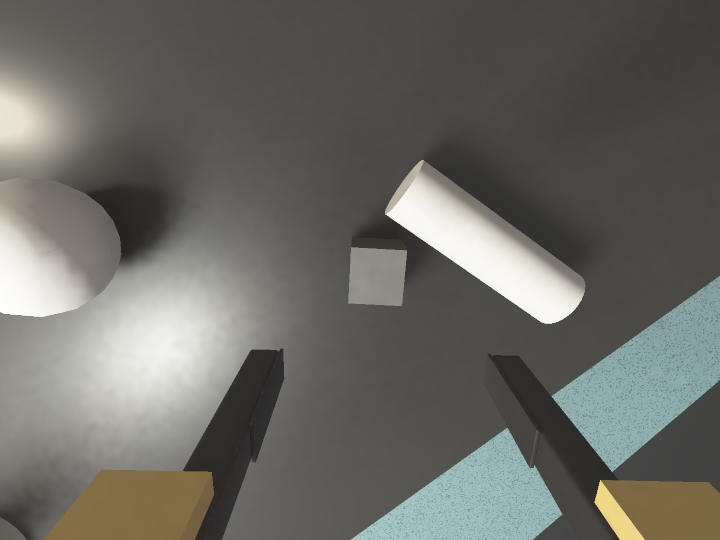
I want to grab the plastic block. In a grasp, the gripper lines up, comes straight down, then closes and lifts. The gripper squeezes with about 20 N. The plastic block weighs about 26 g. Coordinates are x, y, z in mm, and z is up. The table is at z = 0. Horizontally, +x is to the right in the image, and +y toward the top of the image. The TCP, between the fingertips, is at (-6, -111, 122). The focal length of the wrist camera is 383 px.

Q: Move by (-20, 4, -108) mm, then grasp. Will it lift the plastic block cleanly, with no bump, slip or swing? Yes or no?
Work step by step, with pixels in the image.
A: Open fingertips: (284, 264) and (395, 267)
Their height above the table: 15 mm
Way in: a finger hits the plastic block at (399, 265).
Answer: No

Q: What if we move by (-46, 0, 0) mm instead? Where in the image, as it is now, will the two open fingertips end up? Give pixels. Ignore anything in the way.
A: (142, 363) and (344, 368)

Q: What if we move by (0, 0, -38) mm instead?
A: (301, 316) and (456, 320)

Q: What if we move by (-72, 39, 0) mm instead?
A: (34, 246) and (256, 251)

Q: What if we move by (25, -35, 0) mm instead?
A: (360, 451) and (546, 455)

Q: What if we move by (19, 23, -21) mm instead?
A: (342, 277) and (524, 282)

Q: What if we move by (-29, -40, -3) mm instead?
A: (211, 457) and (393, 461)

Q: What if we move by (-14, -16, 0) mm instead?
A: (244, 404) and (439, 409)

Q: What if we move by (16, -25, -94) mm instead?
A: (343, 319) and (457, 321)
